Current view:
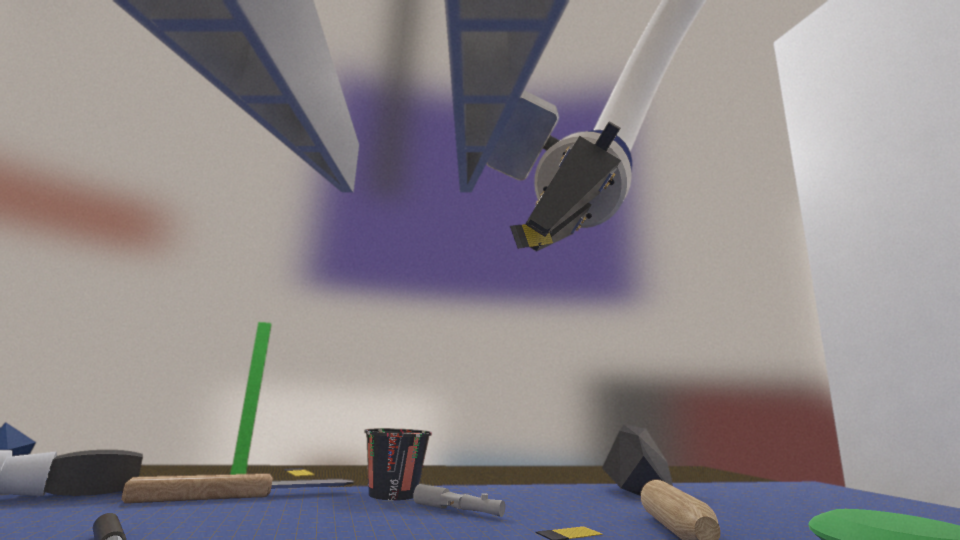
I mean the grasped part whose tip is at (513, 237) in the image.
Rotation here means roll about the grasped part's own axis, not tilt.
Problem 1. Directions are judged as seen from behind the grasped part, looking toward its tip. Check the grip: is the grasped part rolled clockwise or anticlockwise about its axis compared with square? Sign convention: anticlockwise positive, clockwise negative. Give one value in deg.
28
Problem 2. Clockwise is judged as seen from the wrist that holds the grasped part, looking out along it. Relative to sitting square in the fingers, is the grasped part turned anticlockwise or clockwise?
Anticlockwise
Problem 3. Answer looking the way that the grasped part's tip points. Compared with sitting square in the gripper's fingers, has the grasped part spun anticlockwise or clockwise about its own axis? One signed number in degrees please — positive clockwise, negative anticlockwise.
-28
